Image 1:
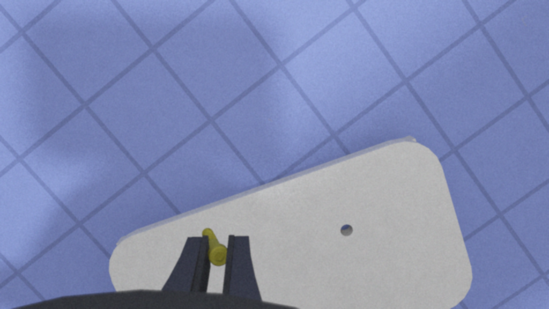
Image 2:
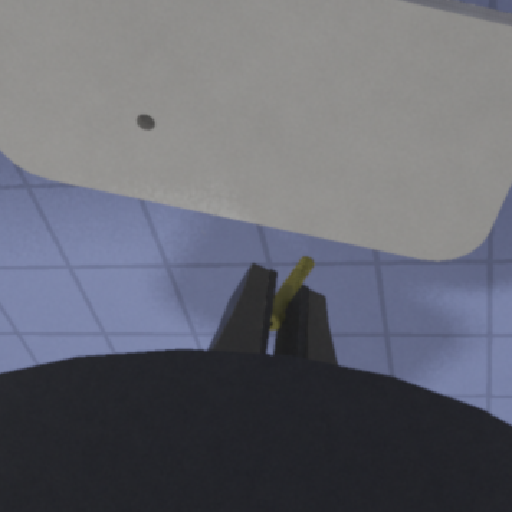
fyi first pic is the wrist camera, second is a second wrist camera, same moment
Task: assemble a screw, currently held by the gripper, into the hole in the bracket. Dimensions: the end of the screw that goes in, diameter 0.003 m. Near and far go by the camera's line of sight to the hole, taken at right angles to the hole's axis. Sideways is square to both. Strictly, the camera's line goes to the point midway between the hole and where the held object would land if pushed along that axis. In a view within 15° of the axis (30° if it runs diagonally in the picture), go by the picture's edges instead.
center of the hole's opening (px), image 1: (346, 230)
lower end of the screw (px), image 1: (207, 233)
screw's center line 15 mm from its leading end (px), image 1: (218, 254)
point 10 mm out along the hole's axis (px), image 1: (353, 244)
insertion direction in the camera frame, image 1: [-0.02, -0.21, 0.98]
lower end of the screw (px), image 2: (307, 261)
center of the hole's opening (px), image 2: (145, 122)
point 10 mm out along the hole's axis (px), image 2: (125, 154)
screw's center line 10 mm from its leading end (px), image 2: (284, 295)
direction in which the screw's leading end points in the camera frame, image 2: [0.35, -0.47, 0.81]
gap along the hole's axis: 10.2 mm
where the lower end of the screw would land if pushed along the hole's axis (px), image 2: (315, 224)
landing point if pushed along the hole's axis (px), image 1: (211, 219)

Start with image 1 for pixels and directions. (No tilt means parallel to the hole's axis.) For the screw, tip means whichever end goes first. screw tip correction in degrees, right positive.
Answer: 16

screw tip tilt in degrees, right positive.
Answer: -16

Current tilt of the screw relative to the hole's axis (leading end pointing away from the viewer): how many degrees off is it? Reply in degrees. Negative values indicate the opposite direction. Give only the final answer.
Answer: 1

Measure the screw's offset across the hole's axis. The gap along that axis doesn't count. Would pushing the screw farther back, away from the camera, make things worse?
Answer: No

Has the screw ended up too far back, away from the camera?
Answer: No

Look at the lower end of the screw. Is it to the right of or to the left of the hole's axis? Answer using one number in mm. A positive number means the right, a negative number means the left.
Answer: -37.2
